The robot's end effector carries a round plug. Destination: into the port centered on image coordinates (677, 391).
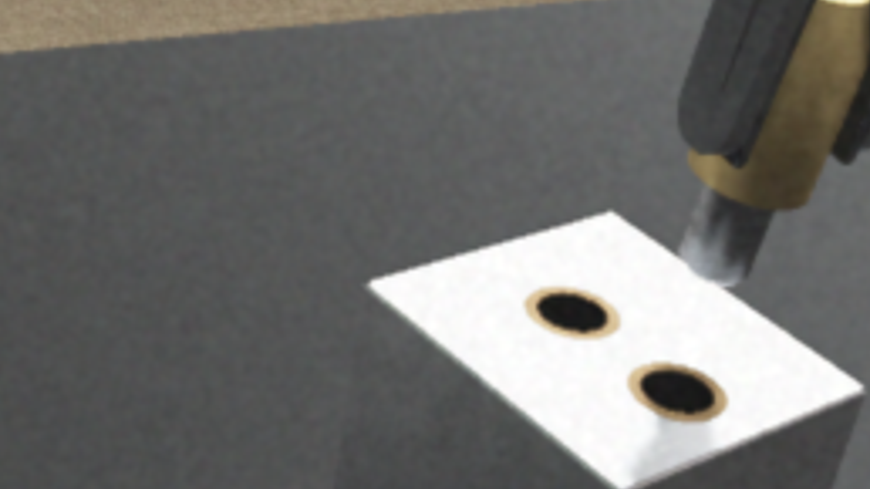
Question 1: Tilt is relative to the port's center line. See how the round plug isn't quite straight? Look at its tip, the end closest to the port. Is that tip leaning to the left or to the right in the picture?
Left

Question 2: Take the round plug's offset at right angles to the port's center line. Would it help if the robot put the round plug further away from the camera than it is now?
No

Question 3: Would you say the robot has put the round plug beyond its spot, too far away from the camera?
Yes

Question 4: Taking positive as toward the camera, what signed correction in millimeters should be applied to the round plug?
+16.2 mm
